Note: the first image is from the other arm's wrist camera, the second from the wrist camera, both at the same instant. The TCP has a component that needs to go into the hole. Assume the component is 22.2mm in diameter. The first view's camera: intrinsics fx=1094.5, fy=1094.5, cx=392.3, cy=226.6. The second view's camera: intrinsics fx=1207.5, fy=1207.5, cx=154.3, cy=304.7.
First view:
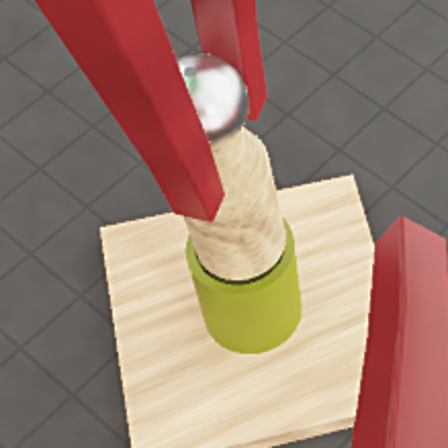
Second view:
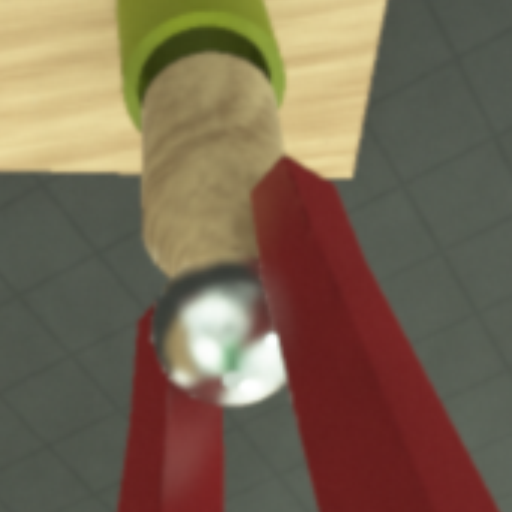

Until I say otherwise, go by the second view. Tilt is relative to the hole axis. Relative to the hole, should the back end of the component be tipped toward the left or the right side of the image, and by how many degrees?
Toward the right side, 3 degrees
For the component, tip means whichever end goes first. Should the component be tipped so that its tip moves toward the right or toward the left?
Its tip should move toward the left.
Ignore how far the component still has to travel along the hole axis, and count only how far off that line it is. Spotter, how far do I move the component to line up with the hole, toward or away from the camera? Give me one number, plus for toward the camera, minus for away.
+2.0 mm
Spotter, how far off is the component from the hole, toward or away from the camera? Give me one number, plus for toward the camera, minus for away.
-2.0 mm
